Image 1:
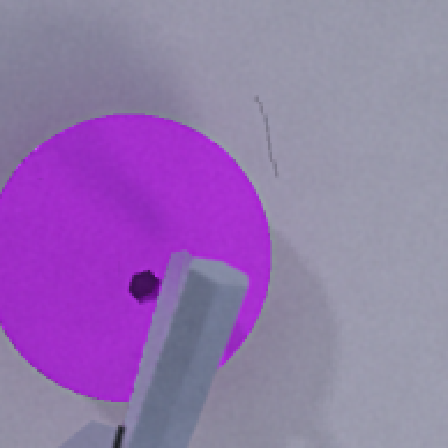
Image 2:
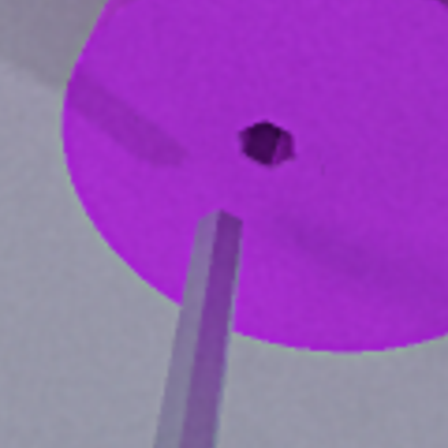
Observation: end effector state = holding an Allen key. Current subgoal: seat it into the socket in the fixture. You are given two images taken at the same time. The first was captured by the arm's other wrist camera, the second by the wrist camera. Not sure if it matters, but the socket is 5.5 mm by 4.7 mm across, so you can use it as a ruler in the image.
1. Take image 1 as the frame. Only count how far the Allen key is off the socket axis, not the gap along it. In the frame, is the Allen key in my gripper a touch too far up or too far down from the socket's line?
up
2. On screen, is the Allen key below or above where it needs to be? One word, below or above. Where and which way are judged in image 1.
above
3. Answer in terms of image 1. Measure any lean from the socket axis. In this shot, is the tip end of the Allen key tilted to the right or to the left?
It's tilted to the right.
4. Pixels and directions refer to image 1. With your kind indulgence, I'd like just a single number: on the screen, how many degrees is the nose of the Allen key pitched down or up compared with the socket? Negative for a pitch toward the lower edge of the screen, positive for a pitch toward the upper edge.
+12°
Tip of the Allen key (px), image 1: (181, 263)
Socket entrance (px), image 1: (145, 286)
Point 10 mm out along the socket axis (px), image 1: (153, 295)
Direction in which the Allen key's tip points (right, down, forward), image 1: [0.00, -0.31, 0.95]
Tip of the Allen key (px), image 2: (220, 230)
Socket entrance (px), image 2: (266, 146)
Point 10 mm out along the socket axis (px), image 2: (243, 218)
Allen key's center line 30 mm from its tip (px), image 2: (192, 406)
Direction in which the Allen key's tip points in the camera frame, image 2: [0.00, -0.23, 0.97]
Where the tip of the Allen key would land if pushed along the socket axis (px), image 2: (234, 190)
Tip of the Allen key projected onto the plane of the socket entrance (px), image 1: (175, 259)
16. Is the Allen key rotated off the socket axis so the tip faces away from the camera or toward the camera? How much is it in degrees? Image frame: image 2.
Away, 18°
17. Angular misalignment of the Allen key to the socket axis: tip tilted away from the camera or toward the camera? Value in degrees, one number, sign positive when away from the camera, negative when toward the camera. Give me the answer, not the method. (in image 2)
18
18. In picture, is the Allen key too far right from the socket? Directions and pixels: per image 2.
No
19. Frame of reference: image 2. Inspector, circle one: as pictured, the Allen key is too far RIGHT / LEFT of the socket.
Left
